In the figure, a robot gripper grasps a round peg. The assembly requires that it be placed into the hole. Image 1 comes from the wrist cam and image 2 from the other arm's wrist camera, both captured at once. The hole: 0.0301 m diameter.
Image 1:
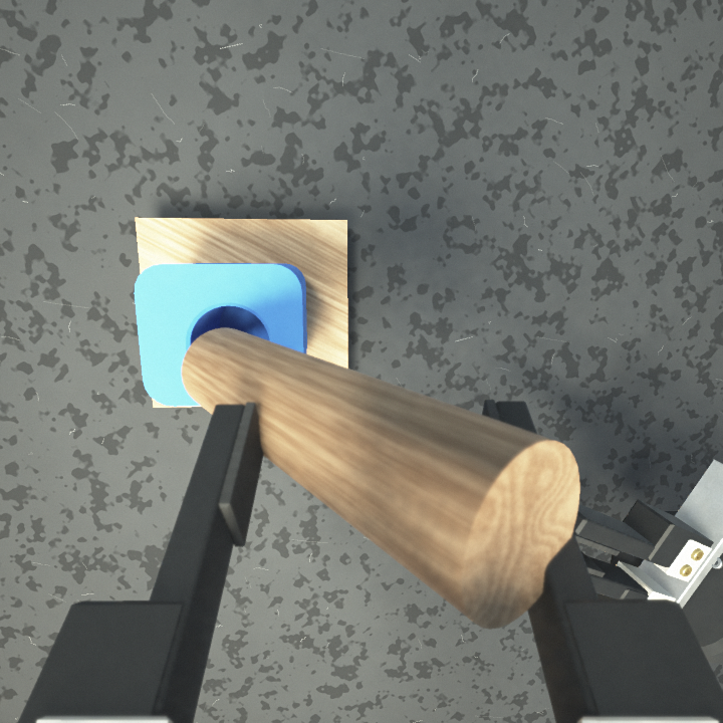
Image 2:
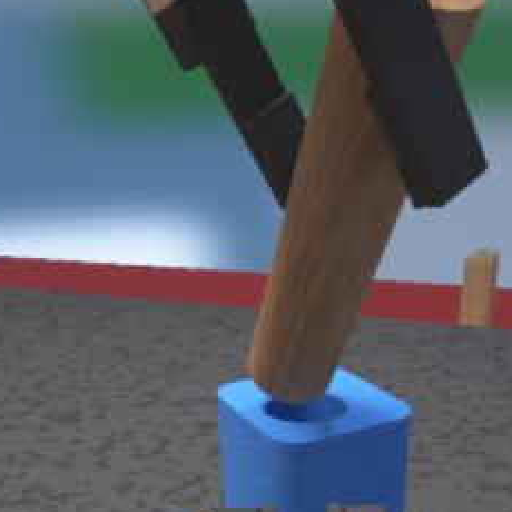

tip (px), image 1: [223, 368]
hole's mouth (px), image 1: [229, 345]
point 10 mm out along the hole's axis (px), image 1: [224, 350]
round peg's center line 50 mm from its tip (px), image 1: [292, 406]
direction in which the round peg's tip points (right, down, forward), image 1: [-0.60, -0.19, 0.78]
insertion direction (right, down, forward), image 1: [-0.10, -0.21, 0.97]
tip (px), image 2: [290, 370]
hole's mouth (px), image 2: [305, 403]
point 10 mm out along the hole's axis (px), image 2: [305, 377]
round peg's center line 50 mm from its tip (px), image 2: [327, 255]
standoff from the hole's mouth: 13.8 mm
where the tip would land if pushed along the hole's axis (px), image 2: [290, 407]
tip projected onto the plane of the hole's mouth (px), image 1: [230, 360]
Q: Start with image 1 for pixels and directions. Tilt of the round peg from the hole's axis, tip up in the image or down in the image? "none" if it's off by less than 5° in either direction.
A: none
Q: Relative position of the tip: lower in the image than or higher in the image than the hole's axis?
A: lower
